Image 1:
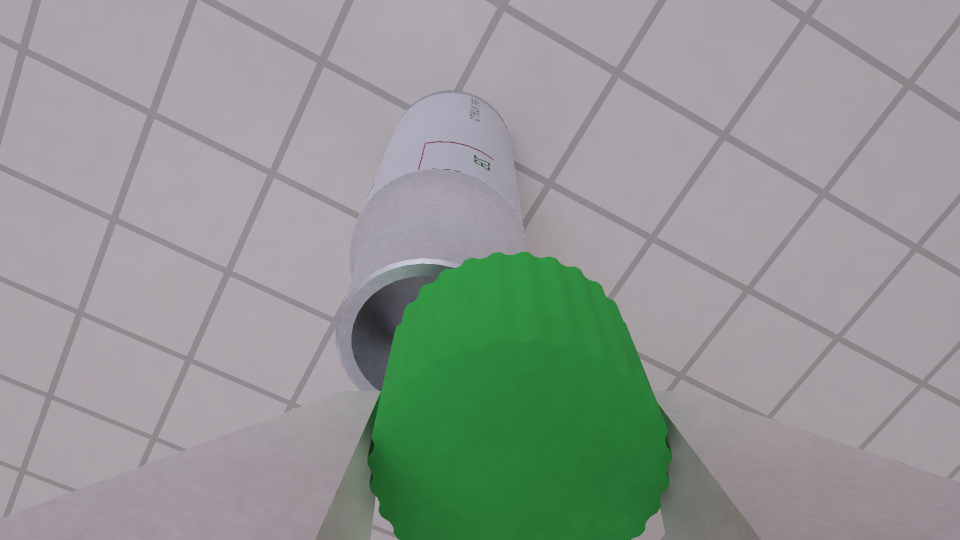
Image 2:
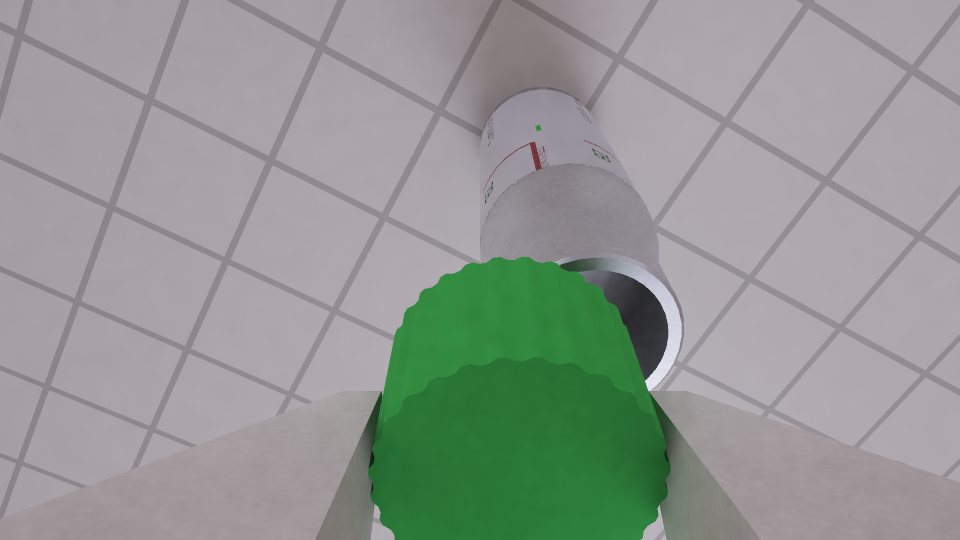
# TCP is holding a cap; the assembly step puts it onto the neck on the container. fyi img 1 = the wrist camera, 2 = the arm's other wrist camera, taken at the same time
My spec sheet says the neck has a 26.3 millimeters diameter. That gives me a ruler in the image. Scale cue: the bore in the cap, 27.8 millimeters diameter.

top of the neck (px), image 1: (427, 344)
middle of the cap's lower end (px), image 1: (510, 362)
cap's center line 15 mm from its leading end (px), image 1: (516, 428)
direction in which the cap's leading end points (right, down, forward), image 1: [0.00, -0.40, 0.92]
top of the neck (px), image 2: (591, 339)
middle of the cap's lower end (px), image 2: (511, 364)
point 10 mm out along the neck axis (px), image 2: (602, 378)
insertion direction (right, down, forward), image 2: [0.00, -0.42, 0.91]
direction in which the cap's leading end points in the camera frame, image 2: [0.00, -0.45, 0.90]
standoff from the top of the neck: 6 mm
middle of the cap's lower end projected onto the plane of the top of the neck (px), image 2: (509, 342)
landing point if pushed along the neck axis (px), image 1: (509, 340)
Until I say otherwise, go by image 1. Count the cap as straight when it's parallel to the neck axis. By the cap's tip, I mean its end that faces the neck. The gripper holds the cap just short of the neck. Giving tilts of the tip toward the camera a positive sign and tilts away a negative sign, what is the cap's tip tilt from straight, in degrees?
-2°
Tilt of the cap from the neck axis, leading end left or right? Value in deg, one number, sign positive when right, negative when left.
0
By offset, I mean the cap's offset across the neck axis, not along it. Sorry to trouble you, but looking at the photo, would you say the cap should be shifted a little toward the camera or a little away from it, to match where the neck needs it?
away
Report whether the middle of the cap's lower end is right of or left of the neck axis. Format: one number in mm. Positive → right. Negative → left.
12
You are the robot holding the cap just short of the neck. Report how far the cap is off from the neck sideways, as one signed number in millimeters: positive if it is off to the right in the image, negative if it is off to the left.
+12 mm
